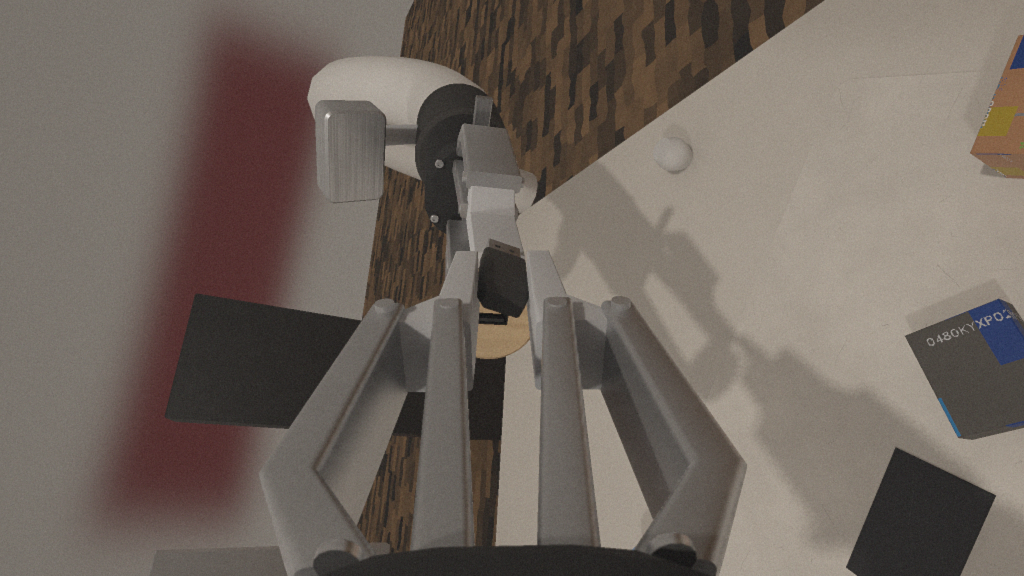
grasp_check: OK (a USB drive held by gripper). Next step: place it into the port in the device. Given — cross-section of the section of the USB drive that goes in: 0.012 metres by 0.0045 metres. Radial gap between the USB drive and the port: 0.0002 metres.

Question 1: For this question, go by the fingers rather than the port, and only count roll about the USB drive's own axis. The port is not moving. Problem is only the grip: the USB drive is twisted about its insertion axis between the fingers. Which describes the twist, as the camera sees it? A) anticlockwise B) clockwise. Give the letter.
B
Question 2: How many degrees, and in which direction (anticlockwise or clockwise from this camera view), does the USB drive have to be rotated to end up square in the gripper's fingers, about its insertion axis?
20°, anticlockwise
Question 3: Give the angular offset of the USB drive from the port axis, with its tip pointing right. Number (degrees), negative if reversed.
+8
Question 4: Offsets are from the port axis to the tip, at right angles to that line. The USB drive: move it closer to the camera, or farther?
Farther
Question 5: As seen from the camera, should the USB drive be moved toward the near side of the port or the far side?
far
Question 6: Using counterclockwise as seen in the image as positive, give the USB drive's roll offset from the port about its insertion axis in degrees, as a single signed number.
-12
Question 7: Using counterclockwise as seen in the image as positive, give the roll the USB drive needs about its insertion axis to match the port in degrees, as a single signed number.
12
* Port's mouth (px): (492, 318)
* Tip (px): (502, 248)
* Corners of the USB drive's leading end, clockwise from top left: (488, 237), (520, 248), (515, 259), (484, 248)
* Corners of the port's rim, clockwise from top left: (476, 312), (508, 314), (507, 325), (475, 323)
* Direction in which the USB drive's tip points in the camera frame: [-0.02, -0.43, 0.90]
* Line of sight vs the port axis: 29 degrees
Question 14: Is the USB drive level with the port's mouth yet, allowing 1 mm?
Yes
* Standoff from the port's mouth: 1.0 mm
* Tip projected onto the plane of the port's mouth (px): (502, 247)
